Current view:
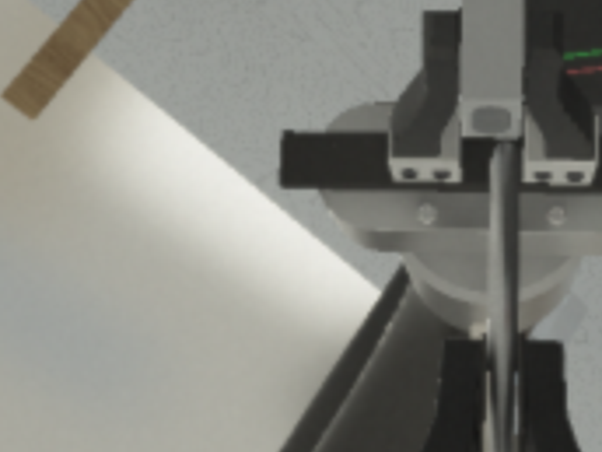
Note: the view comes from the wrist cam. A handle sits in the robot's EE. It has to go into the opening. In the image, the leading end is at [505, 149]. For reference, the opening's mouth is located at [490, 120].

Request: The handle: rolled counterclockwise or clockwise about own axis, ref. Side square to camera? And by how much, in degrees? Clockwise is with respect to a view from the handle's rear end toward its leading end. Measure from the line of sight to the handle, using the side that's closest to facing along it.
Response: Can't tell exactly from this view: somewhere between 23 degrees clockwise and 7 degrees counterclockwise. A closer look or another angle would help.

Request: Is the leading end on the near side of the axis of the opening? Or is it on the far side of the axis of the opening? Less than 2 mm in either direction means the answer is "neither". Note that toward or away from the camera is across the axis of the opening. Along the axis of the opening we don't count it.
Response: far side

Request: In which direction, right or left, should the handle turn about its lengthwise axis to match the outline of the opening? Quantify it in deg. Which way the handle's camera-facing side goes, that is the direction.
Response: Hard to tell from this view: probably between 20 degrees left and 11 degrees right. I'd look again from closer, or from another side.

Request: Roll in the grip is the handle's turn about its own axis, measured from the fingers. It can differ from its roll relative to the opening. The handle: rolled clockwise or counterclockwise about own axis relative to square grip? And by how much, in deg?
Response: Hard to tell from this view: somewhere between 7 degrees clockwise and 23 degrees counterclockwise. A closer look or another angle would help.

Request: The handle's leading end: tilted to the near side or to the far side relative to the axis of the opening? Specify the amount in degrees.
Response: 0 degrees

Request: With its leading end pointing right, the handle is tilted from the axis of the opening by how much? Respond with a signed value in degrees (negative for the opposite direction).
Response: 0

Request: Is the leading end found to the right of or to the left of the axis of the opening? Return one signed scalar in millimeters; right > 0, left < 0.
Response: 3

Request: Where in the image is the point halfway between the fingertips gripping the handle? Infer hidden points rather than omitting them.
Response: [502, 352]

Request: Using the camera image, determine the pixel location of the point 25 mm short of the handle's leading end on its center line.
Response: [503, 279]

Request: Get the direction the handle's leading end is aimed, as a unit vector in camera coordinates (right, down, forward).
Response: [0.02, -0.97, 0.25]

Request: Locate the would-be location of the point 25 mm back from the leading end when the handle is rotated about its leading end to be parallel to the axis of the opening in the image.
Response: [503, 279]

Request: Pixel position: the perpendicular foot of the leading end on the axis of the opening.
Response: [490, 132]

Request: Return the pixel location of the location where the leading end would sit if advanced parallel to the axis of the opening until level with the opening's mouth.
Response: [505, 137]
